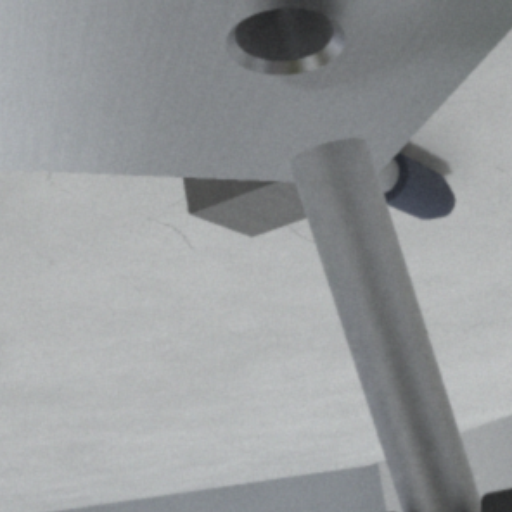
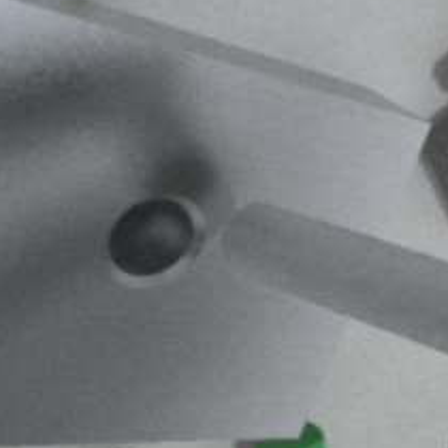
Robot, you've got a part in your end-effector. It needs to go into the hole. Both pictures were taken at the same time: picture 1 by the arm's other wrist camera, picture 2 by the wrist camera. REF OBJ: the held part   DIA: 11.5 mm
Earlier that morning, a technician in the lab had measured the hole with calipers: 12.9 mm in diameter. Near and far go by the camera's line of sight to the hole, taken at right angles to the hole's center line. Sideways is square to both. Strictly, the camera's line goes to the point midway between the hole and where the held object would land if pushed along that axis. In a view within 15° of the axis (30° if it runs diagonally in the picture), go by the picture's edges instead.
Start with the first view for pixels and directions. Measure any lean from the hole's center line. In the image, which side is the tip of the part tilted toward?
Left

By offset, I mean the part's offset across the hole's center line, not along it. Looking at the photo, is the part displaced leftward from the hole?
No

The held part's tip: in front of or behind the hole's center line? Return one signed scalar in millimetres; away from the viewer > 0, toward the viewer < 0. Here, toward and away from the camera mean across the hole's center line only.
+9.6

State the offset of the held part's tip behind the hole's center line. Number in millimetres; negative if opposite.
+9.6

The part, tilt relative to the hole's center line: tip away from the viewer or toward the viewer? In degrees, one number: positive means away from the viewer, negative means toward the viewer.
-11
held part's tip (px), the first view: (328, 153)
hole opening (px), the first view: (286, 43)
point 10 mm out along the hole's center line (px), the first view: (299, 114)
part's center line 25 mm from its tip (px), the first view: (382, 321)
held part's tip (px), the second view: (253, 239)
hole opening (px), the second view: (156, 241)
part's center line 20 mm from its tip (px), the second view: (347, 271)
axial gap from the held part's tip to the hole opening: 11.4 mm
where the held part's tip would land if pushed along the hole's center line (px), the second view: (217, 209)
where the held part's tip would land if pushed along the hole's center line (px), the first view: (315, 78)
